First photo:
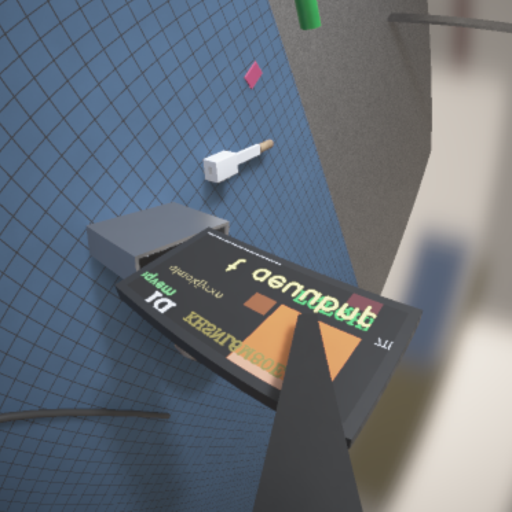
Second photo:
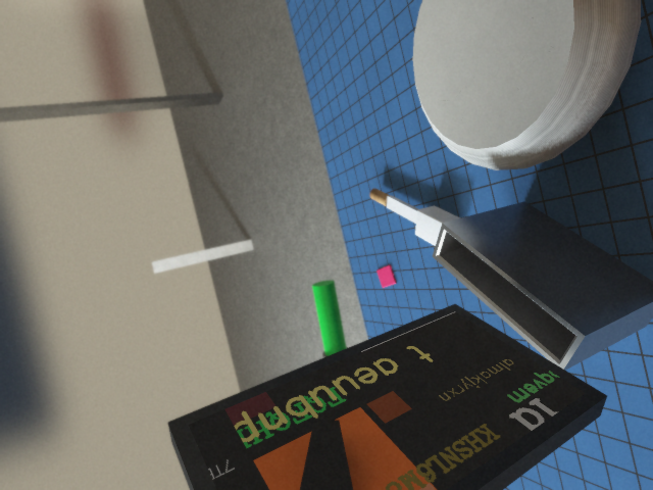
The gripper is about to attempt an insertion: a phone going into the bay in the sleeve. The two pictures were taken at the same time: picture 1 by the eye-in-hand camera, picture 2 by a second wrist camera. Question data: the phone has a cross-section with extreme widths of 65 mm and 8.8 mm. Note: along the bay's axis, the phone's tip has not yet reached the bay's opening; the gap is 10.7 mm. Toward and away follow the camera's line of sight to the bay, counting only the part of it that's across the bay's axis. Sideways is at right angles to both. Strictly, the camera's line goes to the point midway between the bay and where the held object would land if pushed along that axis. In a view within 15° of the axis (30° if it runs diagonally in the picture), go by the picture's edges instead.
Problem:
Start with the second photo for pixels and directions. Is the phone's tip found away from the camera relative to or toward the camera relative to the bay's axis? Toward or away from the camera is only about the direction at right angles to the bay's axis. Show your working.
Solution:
The second photo: tip at [518, 352], bay at [495, 289]
The first photo: tip at [166, 260], bay at [187, 252]
Let g be the gap along the axis, d the offset away from the second photo's camera, and s the offset downward in the second photo
s ≈ 25.5 mm
In the second photo it looks 2.0 mm out along the axis: 0.72 g + 0.69 d - 0.06 s = 2.0
In the first photo it looks 8.7 mm across the axis (down is positive): -0.99 d + 0.11 s = 8.7
Solving: g = 10.6 mm, d = -6.0 mm
Final answer: toward
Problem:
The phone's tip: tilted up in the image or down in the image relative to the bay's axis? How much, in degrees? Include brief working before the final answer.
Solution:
Tip at [518, 352]
50 mm back along its center line: [421, 404]
If it were straight, that would be at [416, 400]
The difference has a component of 4.6 px down in the image
At about 3.24 px/mm, that's 4.6 / 3.24 = 1.4 mm
Its back end leans asin(1.4 / 50) = 2° that way, so its tip points up in the image
Final answer: 2° up
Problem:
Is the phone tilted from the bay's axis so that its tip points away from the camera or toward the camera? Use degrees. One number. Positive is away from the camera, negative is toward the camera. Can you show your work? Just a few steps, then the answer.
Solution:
If it were straight, the phone would be seen about 47° from end-on
It's seen about 44° from end-on
Its back end leans 47 - 44 = 3° toward the camera, so its tip points away from the camera
Final answer: 3
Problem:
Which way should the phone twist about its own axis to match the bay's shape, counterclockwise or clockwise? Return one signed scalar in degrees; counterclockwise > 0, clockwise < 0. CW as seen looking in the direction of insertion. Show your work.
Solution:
Across its tip, its midline runs from [454, 312] to [604, 405]
Matched to the bay, that would run from [457, 299] to [596, 420]
So it's rolled about 13° counterclockwise
Final answer: -13
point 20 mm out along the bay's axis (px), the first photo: [211, 263]
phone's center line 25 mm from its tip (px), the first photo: [197, 279]
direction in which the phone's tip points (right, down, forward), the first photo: [-0.85, -0.23, 0.48]
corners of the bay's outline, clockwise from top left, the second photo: [444, 231], [574, 336], [558, 361], [437, 255]
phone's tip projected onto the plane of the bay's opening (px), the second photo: [536, 343]
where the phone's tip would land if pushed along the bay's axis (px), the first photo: [154, 253]
